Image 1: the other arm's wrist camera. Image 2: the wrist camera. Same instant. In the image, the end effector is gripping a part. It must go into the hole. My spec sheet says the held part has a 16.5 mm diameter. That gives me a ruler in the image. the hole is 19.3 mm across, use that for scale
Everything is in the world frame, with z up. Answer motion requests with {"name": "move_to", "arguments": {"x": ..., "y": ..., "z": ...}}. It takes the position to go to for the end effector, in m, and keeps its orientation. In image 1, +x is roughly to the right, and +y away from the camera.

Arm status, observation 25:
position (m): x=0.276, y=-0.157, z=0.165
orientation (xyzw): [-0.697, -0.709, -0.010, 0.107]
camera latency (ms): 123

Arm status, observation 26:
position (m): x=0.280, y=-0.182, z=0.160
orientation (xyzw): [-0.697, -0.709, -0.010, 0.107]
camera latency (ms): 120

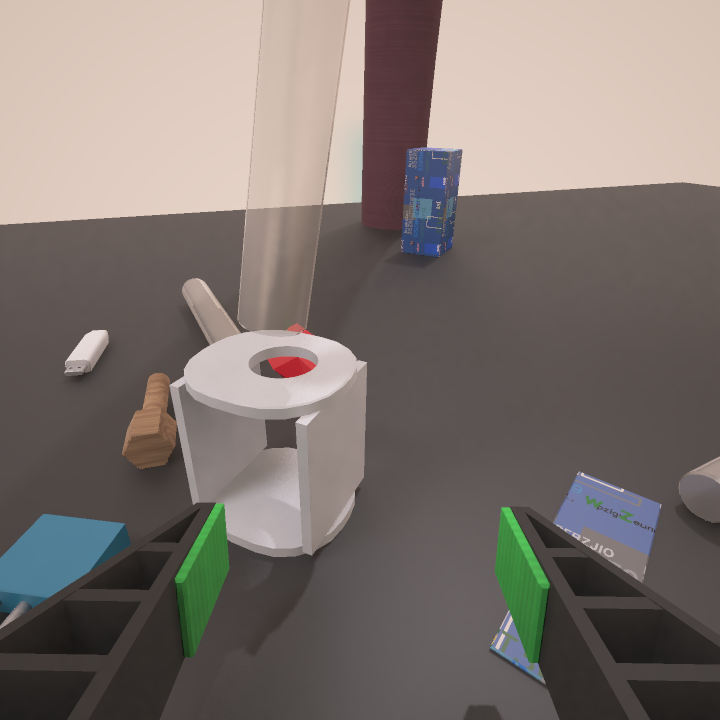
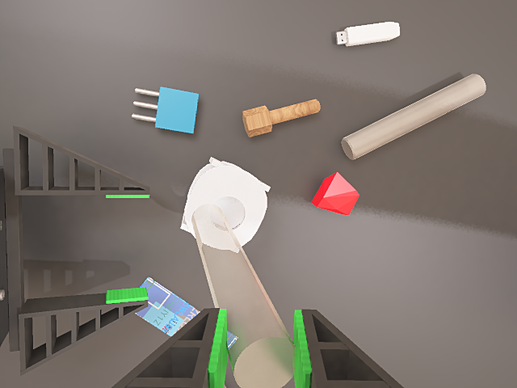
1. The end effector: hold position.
{"name": "move_to", "arguments": {"x": 0.280, "y": -0.182, "z": 0.160}}

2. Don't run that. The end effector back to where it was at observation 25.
{"name": "move_to", "arguments": {"x": 0.276, "y": -0.157, "z": 0.165}}
